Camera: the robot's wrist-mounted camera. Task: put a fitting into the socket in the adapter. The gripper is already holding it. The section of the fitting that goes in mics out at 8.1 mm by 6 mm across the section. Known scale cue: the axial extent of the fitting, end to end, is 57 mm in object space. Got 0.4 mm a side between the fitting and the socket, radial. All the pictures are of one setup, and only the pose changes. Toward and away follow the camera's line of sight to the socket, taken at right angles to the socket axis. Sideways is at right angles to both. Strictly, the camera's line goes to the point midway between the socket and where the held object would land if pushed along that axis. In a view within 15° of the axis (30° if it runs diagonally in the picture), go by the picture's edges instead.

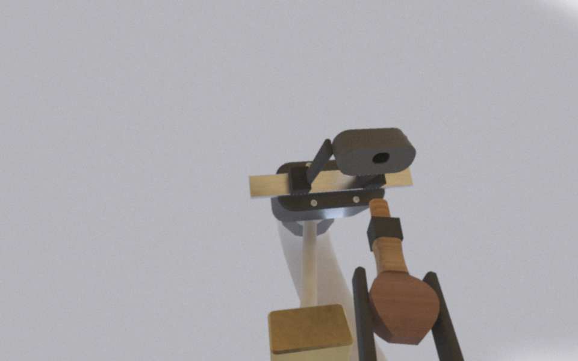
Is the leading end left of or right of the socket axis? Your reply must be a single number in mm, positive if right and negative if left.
-11.0
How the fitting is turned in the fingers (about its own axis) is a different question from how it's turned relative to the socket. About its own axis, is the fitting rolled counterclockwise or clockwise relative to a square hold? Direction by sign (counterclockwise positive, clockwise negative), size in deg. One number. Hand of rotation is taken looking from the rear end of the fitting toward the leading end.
0
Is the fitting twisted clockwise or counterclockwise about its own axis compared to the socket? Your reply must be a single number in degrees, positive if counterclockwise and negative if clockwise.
2
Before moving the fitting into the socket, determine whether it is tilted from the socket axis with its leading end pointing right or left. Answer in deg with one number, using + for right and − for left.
10
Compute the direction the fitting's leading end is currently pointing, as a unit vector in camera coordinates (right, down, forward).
[0.07, -0.68, 0.73]

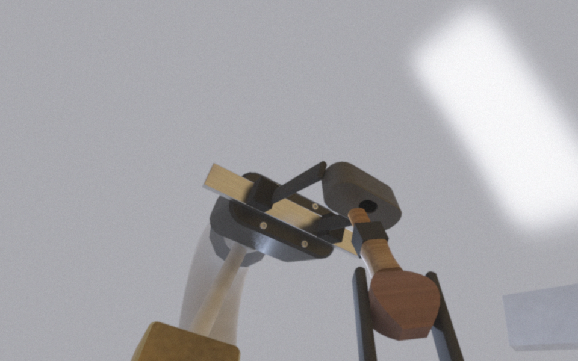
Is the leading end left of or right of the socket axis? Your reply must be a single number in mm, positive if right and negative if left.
-5.9
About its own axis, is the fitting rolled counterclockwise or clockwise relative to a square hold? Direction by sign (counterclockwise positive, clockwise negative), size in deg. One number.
1
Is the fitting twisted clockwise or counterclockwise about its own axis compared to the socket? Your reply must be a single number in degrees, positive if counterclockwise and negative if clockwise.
32
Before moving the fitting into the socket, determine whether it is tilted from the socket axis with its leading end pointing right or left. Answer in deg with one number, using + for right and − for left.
-8
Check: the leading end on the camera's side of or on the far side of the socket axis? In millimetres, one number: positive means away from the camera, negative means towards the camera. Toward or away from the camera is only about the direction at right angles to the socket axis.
-2.7
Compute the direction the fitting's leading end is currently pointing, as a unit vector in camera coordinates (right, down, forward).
[-0.12, -0.54, 0.83]

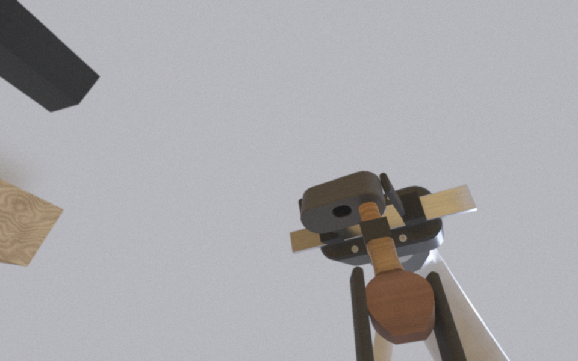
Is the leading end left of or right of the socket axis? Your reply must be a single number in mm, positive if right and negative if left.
11.6
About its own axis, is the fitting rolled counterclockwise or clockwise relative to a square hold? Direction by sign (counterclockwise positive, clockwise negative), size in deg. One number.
19
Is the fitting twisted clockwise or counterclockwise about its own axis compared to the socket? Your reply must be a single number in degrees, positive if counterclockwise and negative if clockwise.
-9
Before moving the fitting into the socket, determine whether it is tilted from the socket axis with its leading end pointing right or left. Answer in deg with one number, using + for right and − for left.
-7
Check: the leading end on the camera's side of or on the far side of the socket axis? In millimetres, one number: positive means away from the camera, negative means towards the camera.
-4.0
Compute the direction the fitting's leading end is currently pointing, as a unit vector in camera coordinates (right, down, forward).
[-0.02, -0.62, 0.78]

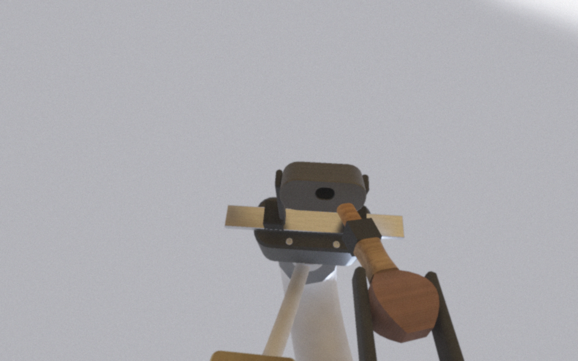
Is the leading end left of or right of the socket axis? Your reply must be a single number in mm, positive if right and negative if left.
8.4
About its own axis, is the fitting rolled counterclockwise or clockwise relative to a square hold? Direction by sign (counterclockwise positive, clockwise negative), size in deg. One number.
-4
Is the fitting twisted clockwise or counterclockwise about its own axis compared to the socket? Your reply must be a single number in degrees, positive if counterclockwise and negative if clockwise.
-3
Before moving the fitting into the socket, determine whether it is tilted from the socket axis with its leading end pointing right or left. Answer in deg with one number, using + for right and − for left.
-17
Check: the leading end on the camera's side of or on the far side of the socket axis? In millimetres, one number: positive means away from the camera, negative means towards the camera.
1.6
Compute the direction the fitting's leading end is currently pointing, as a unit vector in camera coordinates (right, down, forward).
[-0.24, -0.61, 0.76]

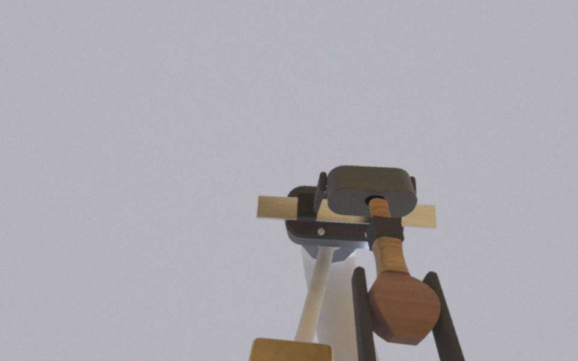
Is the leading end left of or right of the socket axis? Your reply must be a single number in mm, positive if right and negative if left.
1.2
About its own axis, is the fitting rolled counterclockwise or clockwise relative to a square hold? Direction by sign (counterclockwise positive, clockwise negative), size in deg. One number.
-6
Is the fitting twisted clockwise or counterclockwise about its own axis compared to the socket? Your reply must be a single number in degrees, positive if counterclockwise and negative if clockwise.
-6
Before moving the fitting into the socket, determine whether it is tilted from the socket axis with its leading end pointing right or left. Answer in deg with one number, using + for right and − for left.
0
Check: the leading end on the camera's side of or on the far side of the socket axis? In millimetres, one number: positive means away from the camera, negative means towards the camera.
-3.6
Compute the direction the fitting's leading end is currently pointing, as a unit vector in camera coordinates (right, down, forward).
[0.07, -0.68, 0.73]

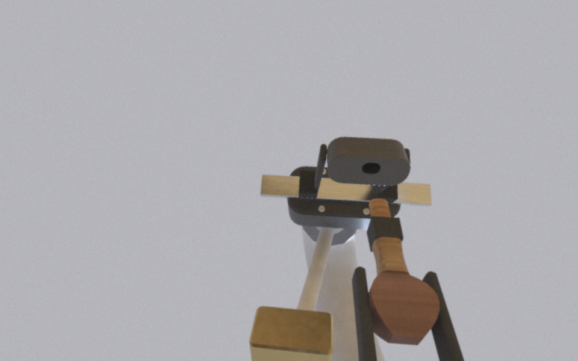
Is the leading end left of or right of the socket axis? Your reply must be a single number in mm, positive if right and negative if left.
0.0
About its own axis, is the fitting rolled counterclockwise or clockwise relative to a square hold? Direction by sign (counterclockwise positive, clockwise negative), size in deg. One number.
0
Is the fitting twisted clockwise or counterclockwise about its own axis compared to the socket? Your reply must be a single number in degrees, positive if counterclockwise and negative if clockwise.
0
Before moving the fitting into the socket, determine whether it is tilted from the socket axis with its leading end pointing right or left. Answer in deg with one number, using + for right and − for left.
0
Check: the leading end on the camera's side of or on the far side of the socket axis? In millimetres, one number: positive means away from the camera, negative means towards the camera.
0.0
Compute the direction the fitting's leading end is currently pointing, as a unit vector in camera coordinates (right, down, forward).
[0.07, -0.68, 0.73]
